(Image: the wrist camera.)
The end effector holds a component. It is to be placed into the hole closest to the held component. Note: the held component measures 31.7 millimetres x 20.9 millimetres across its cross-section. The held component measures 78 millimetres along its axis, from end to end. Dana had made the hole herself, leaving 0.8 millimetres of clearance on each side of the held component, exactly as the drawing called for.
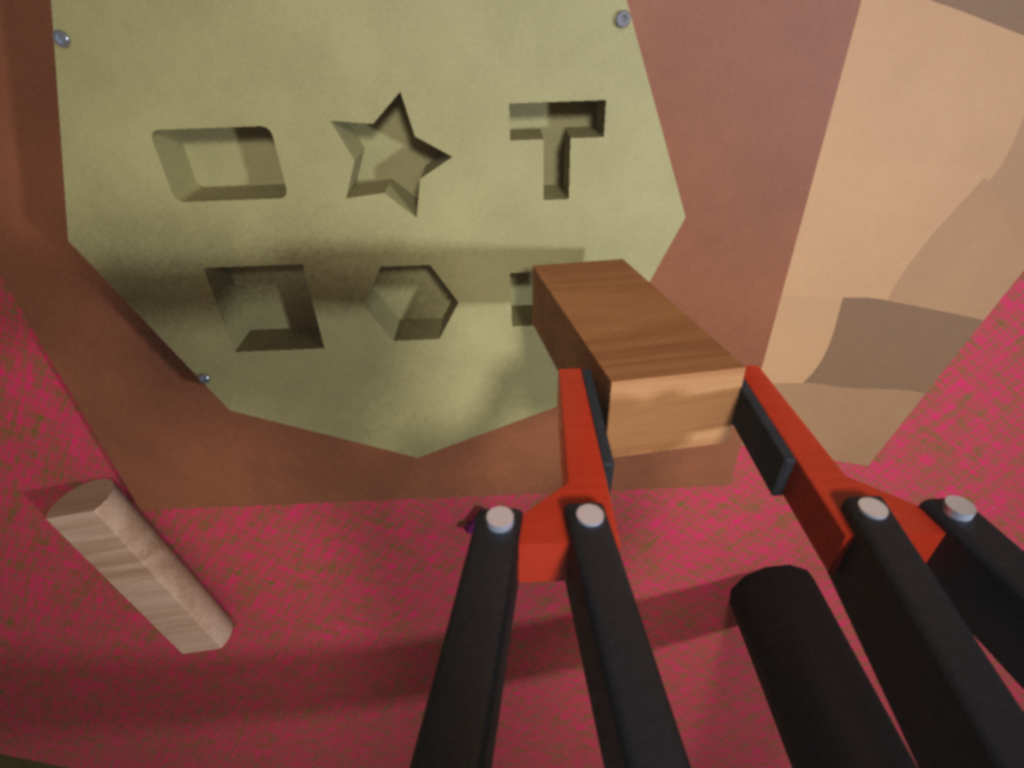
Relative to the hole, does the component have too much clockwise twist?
Yes.
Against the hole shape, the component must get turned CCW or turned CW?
CCW
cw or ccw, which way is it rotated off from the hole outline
cw
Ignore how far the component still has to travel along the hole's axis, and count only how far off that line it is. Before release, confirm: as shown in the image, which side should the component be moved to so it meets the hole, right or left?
Left
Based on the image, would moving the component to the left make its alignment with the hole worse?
No
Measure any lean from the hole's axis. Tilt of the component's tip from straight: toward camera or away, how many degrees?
Away, 2°
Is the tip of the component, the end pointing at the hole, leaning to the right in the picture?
No
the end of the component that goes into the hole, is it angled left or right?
left
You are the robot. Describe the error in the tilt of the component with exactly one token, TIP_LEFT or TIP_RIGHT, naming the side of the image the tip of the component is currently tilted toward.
TIP_LEFT
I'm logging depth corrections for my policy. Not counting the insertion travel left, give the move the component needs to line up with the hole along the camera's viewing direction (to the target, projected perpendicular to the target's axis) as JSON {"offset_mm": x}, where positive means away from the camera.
{"offset_mm": 8}
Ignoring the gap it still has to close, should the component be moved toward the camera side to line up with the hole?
No
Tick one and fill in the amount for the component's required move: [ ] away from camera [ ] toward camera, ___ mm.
Away from camera, 8 mm
